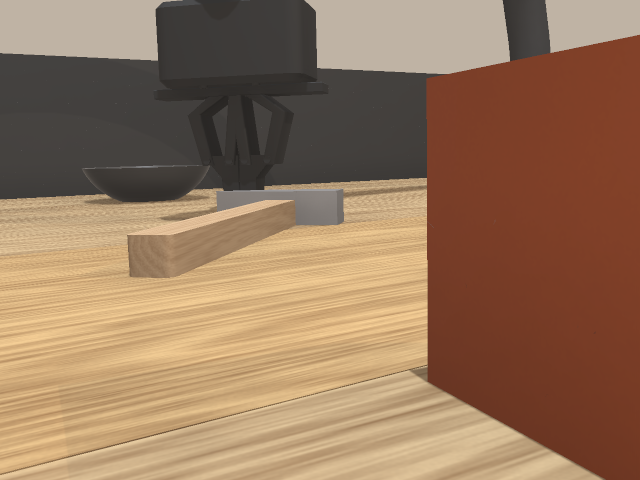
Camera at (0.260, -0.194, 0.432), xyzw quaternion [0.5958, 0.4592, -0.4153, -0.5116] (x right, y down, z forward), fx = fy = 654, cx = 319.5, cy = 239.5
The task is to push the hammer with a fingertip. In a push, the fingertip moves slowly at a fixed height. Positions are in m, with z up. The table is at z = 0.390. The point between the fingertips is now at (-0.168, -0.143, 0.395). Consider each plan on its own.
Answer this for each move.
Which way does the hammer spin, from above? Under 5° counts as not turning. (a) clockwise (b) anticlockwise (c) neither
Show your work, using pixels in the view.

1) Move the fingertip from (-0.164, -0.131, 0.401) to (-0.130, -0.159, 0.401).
Center of mass: (283, 209)
Path: (262, 202) to (225, 208)
Looking along the push, its line passes 0.032 m right of the center of mass.
Pushing on the right turns it counterclockwise.
Answer: b

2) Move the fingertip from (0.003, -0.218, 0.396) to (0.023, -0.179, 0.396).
Center of mass: (283, 209)
Path: (100, 254) to (211, 255)
Looking along the push, its line passes 0.152 m right of the center of mass.
Pushing on the right turns it counterclockwise.
Answer: b

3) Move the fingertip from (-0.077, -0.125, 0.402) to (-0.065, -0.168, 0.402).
Center of mass: (283, 209)
Path: (300, 211) to (220, 217)
Looking along the push, its line passes 0.042 m left of the center of mass.
Pushing on the left turns it clockwise.
Answer: a

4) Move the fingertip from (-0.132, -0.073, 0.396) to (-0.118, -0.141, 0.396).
Center of mass: (283, 209)
Path: (363, 209) to (259, 216)
The line of the push goes through the center of mass.
The fingertip meets that side 42° from head-on, so it slides along it, and the force ends up left of the center of mass.
That turns it clockwise.
Answer: a

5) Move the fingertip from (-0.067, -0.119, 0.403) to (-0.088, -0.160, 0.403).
Center of mass: (283, 209)
Path: (315, 210) to (231, 211)
Looking along the push, its line passes 0.045 m left of the center of mass.
Pushing on the left turns it clockwise.
Answer: a
